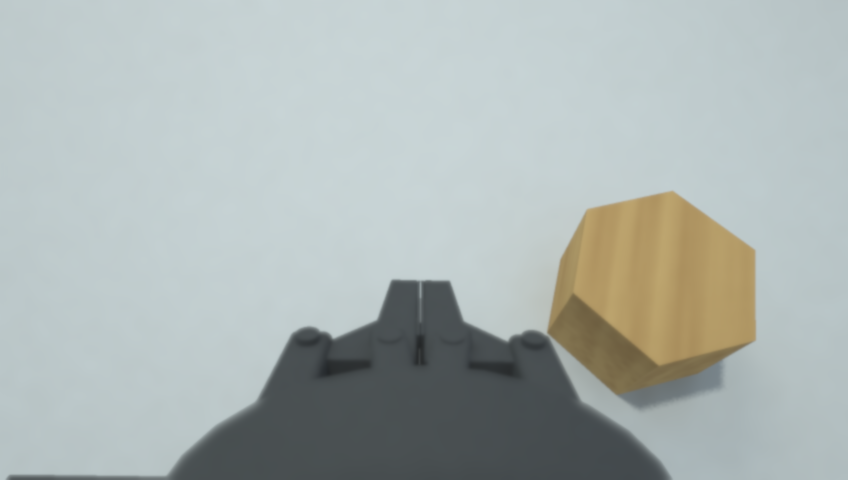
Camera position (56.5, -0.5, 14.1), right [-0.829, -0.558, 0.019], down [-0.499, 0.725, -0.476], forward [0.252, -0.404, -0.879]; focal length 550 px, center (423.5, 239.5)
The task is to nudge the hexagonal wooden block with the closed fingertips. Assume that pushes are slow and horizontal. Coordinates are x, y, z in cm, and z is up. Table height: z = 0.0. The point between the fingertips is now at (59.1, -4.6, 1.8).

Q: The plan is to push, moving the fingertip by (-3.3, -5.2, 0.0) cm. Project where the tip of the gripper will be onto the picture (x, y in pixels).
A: (636, 218)

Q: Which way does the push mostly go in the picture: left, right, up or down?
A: right

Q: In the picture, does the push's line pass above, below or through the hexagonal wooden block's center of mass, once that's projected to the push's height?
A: Above it

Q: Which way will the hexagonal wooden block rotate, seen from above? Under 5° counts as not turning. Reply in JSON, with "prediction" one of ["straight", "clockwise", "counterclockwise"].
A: {"prediction": "clockwise"}
